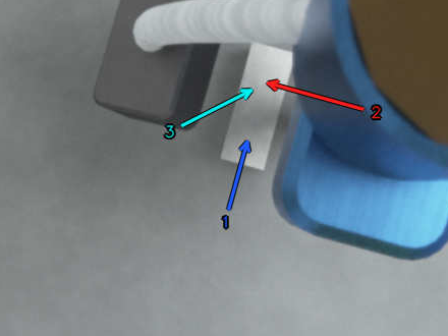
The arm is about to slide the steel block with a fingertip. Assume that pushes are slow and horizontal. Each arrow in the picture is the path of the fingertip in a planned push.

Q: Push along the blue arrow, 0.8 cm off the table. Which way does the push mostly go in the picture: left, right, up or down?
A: up

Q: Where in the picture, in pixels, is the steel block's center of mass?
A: (256, 107)

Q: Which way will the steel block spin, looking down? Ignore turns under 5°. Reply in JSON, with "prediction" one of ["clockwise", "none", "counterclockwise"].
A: {"prediction": "none"}
